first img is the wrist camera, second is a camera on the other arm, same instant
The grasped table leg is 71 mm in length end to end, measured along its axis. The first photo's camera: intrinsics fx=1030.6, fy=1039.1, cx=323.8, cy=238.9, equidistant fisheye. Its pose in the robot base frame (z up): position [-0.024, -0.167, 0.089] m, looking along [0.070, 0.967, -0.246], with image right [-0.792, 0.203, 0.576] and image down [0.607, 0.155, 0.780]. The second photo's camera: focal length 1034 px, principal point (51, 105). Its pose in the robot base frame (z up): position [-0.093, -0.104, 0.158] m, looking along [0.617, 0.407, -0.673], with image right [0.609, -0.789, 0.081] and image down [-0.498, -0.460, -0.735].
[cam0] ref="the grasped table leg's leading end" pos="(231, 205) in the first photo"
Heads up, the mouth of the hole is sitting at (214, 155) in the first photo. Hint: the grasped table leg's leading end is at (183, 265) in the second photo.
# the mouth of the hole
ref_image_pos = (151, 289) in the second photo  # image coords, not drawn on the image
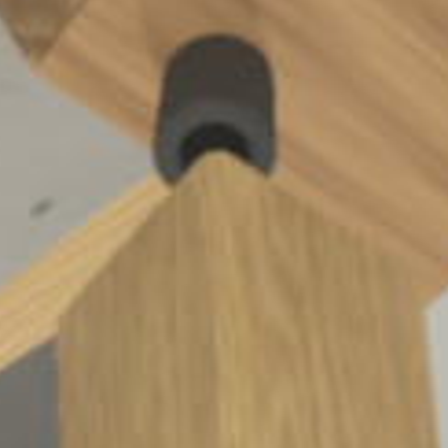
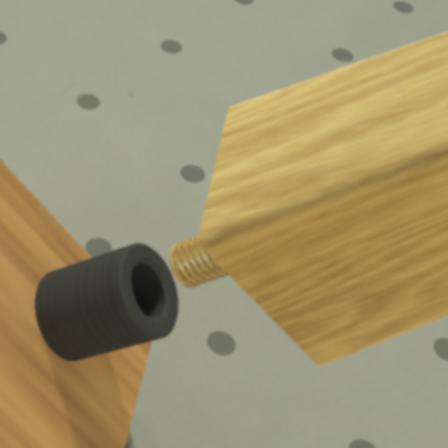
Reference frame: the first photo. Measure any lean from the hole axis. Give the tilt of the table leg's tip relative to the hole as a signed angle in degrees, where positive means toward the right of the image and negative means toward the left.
-3°

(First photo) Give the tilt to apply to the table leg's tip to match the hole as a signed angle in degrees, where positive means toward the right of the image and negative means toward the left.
+3°
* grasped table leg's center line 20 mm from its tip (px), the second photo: (319, 215)

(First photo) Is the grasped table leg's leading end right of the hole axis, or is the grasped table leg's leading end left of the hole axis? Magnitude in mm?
1.9 mm right

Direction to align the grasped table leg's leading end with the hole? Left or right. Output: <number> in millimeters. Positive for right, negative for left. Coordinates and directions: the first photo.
-1.9

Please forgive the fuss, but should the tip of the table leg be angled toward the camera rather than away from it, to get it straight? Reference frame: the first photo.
No
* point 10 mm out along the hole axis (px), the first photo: (211, 214)
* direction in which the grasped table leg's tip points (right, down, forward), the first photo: [-0.11, -0.63, 0.77]
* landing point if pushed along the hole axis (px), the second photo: (141, 279)
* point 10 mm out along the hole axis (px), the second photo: (215, 270)
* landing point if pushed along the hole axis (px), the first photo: (232, 166)

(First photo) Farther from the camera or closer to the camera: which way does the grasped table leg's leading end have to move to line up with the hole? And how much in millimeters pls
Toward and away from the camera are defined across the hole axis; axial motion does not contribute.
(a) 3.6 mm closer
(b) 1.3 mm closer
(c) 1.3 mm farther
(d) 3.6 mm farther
b

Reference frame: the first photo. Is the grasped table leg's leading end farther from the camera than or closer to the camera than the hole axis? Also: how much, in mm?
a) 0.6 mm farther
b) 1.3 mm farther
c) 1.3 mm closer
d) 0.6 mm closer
b
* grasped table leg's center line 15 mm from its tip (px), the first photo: (238, 313)

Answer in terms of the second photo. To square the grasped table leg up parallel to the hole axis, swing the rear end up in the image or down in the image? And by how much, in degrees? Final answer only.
3° down

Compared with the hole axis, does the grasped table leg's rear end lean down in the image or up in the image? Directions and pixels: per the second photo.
up
